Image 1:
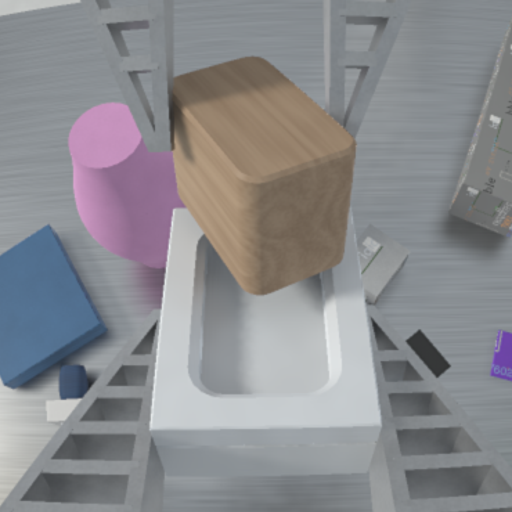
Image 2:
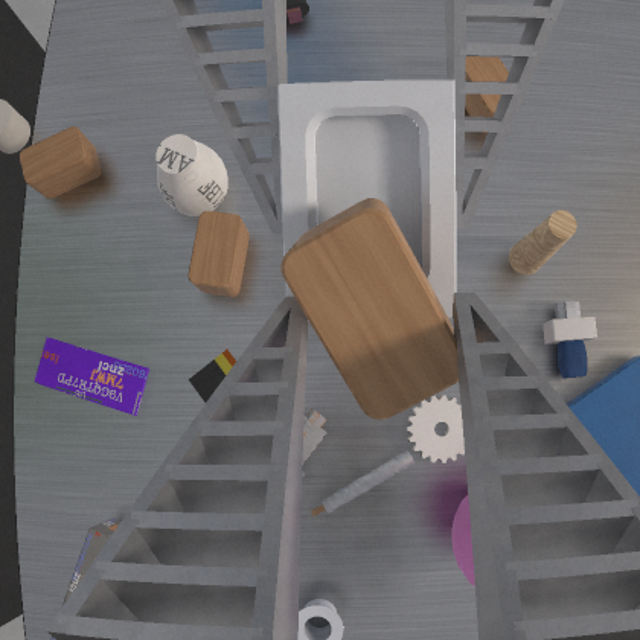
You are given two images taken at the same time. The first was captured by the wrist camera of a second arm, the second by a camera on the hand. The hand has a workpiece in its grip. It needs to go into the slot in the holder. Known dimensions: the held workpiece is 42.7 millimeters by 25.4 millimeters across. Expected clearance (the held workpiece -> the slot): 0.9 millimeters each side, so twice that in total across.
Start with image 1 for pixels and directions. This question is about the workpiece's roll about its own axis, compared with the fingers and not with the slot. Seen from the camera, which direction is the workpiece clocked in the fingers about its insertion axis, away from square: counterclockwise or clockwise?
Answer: counterclockwise
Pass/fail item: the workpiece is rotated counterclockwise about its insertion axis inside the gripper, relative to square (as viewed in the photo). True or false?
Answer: True
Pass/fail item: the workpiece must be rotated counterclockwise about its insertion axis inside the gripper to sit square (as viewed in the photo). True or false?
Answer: False
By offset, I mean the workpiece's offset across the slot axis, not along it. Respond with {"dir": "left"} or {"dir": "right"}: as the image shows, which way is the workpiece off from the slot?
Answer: {"dir": "left"}
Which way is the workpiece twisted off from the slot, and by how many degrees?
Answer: Counterclockwise, 28°
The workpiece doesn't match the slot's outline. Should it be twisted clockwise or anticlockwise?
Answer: clockwise
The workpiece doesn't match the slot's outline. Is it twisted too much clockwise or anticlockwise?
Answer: anticlockwise
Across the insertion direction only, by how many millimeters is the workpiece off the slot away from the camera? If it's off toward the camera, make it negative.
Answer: +22.0 mm
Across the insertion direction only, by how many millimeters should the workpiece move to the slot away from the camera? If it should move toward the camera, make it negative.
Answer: -22.0 mm
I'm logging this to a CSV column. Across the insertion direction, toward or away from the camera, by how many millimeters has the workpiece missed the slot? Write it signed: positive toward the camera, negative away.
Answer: -22.0
